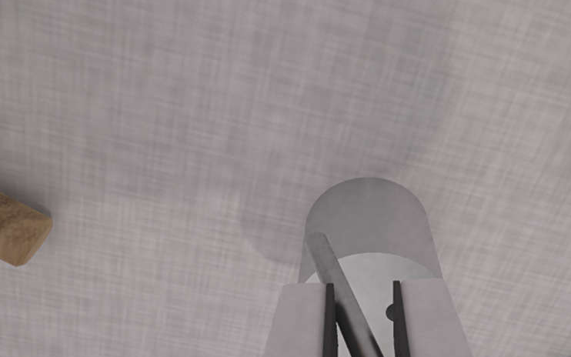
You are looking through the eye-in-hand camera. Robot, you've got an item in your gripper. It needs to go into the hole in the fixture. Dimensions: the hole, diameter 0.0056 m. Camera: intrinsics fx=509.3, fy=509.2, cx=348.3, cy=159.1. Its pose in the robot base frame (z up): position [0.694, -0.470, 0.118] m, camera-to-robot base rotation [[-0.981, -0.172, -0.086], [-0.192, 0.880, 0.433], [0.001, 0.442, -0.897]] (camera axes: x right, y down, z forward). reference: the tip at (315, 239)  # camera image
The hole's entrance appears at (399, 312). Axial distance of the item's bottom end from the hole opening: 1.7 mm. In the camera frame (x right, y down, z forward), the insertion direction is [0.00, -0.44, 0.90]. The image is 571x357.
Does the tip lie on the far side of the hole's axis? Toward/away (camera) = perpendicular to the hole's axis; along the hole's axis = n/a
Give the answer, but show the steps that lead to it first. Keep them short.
Tip at (315, 239), hole at (399, 312)
Gap along the axis ≈ 1.7 mm
Pushed straight in, it lands at (315, 234)
Its miss has a component of 80.0 px to the near side
Scale that way ≈ 4.02 px/mm
Offset = 80.0 / 4.02 = 19.9 mm
Answer: no
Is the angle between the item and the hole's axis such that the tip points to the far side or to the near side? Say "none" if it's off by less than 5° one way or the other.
none
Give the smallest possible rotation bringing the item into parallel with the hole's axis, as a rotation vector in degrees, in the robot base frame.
[-1, 19, 0]
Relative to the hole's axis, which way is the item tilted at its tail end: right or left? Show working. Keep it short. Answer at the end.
Tip at (315, 239)
20 mm back along its center line: (349, 316)
If it were straight, that would be at (307, 316)
The difference has a component of 41.3 px right
At about 6.53 px/mm, that's 41.3 / 6.53 = 6.3 mm
Its tail end leans asin(6.3 / 20) = 18° that way, so its tip points left
Answer: right
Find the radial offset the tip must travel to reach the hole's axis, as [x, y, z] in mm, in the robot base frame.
[-20.1, 15.8, 0.0]
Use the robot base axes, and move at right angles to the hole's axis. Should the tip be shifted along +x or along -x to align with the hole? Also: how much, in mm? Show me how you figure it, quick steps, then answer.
Move right ≈ 16.0 mm, along [-0.97, -0.22, 0.00]
Move to the far side ≈ 19.9 mm, along [-0.22, 0.97, 0.00]
x: 16.0 × -0.97 + 19.9 × -0.22 = -19.9 mm
Answer: 19.9 mm -x
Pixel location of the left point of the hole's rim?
(385, 312)
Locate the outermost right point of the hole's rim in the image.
(412, 311)
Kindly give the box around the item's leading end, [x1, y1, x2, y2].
[306, 232, 323, 246]
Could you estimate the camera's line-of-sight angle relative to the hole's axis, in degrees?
43
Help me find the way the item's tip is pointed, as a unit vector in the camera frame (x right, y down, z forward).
[-0.32, -0.46, 0.83]
